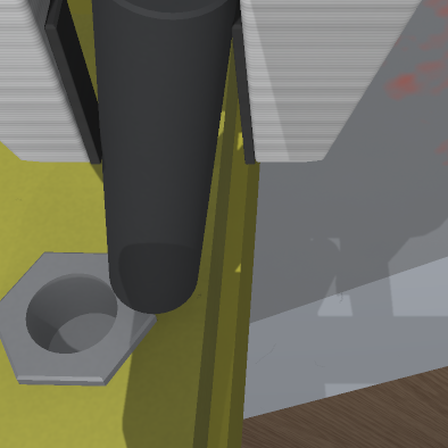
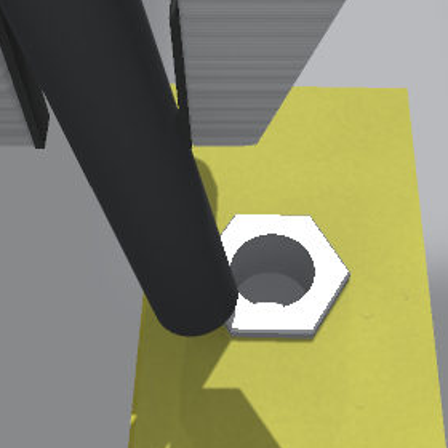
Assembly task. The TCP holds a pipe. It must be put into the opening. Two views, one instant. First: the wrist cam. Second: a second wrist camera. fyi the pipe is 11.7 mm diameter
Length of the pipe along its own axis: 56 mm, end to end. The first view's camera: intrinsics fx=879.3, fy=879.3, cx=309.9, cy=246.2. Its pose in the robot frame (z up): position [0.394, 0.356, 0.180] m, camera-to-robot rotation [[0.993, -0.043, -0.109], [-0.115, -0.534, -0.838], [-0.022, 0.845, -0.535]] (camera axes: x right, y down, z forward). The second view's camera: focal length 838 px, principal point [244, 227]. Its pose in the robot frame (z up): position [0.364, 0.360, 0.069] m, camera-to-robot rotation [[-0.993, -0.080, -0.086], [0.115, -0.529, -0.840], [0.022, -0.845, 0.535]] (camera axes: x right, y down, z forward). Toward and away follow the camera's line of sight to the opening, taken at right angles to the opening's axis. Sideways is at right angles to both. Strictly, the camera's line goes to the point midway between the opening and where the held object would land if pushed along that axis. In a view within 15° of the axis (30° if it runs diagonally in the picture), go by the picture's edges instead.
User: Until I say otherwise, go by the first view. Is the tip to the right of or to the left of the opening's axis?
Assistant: Right
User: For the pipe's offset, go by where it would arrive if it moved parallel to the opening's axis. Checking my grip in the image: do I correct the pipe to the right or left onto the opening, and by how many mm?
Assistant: Left, 11.7 mm
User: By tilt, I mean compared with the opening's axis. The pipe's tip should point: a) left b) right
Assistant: b
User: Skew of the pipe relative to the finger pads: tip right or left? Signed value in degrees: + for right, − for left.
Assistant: -10
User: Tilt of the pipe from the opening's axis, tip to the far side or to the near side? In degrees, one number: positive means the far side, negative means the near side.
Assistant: +8
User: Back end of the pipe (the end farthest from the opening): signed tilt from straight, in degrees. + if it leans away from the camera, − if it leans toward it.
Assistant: -8°
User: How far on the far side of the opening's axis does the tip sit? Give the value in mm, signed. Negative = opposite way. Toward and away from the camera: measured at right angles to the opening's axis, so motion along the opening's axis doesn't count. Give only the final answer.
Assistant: +0.3
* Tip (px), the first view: [154, 273]
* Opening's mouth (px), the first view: [71, 312]
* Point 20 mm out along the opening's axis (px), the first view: [31, 228]
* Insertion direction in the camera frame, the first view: [0.00, 0.54, 0.84]
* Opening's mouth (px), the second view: [272, 269]
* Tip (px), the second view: [195, 298]
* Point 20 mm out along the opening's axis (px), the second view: [277, 187]
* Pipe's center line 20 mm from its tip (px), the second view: [158, 208]
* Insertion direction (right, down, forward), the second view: [0.00, 0.54, 0.84]
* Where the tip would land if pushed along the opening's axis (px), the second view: [196, 302]
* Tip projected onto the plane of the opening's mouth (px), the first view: [155, 278]
